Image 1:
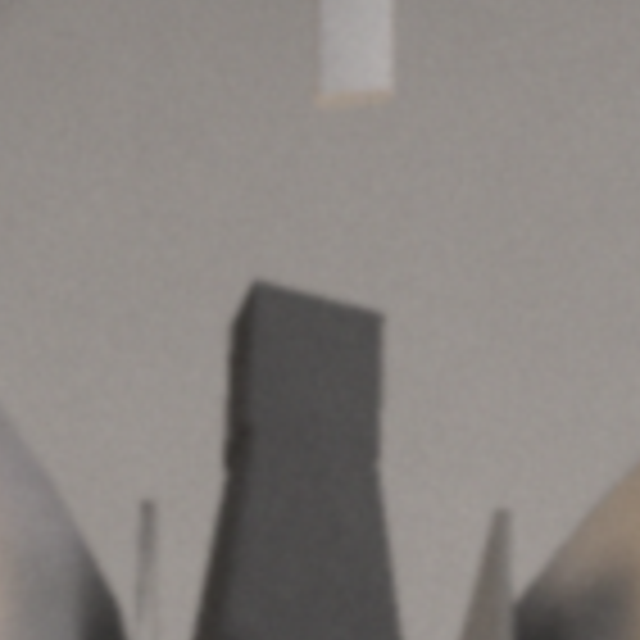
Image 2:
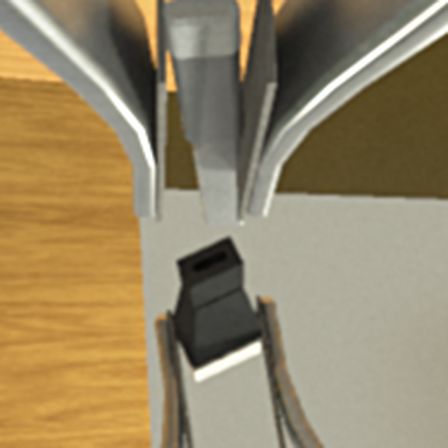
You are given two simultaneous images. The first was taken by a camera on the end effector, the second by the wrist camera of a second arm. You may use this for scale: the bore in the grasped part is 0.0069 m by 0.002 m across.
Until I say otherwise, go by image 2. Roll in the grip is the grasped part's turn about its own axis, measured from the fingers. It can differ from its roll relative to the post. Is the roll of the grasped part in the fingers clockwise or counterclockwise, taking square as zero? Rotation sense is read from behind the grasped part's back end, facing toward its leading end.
clockwise

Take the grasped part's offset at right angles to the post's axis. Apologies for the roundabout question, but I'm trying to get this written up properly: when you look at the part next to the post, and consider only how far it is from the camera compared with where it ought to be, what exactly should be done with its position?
Move it closer to the camera

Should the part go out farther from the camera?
No

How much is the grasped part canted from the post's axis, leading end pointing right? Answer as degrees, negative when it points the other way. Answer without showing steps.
1.1

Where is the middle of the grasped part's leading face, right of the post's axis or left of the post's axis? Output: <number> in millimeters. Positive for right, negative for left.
-3

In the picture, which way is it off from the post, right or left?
left

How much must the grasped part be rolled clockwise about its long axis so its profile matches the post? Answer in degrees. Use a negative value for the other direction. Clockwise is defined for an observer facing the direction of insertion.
-24.2
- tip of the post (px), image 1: (353,98)
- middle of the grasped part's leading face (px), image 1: (306,318)
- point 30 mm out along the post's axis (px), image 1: (350,411)
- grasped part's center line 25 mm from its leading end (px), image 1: (295,597)
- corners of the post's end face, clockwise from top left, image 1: (314,93), (391,87), (392,102), (315,108)
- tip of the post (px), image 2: (224,221)
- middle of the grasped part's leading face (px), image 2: (209,261)
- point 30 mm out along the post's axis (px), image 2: (231,278)
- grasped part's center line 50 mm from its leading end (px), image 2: (217,332)
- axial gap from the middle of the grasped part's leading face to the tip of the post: 21 mm
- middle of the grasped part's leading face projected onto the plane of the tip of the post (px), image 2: (202,219)
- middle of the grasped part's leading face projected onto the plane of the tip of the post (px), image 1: (310,105)
